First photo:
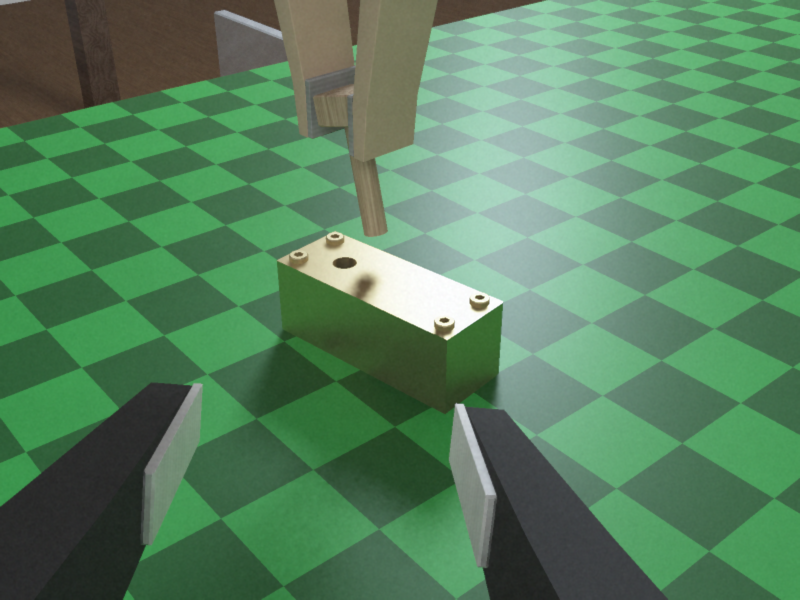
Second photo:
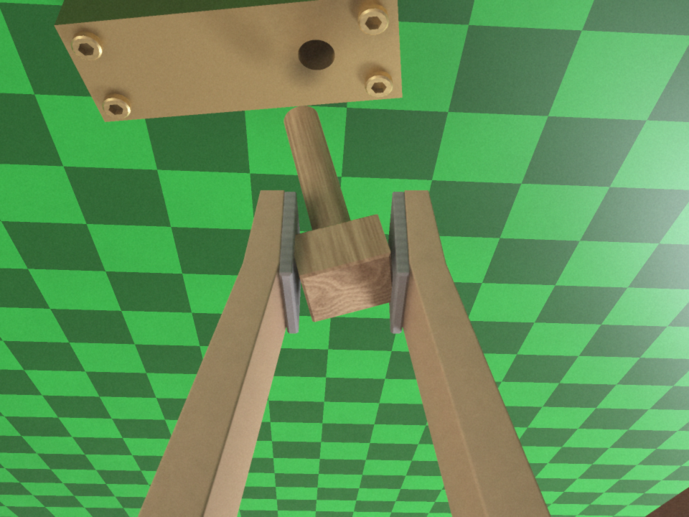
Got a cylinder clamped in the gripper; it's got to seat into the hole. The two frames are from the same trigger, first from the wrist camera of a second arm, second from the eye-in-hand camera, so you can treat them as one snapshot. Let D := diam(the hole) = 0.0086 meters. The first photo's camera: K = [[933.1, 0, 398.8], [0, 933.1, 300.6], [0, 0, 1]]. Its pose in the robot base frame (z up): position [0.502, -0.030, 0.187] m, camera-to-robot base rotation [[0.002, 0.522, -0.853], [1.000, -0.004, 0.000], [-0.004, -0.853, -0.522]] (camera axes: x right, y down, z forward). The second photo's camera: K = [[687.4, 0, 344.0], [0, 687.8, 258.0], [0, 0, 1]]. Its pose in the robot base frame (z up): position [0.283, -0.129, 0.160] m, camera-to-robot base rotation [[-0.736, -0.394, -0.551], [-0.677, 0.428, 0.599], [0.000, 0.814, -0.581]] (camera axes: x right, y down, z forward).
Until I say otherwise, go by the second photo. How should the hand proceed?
Tilt the cylinder's back end 13.2° left, pivoting on its leading end. Move the cylinder 2.9 mm right and 11.7 mm to the near side. Then slide it straight in.

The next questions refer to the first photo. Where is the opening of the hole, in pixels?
(344, 262)

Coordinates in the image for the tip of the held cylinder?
(376, 232)

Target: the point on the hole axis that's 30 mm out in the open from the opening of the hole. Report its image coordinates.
(341, 183)

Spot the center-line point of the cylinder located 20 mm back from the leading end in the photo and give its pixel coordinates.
(366, 177)

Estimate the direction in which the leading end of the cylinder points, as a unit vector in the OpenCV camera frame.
[0.16, 0.92, 0.37]

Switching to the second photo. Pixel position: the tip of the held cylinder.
(301, 119)

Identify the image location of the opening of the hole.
(316, 55)

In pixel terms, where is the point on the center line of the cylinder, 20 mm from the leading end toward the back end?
(318, 180)

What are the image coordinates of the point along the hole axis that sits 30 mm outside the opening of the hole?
(313, 148)

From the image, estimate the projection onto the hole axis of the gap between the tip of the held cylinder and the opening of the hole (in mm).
9.2 mm

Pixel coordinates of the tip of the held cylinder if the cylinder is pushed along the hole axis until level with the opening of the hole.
(302, 93)

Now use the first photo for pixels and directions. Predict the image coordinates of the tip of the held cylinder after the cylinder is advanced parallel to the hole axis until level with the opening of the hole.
(376, 255)
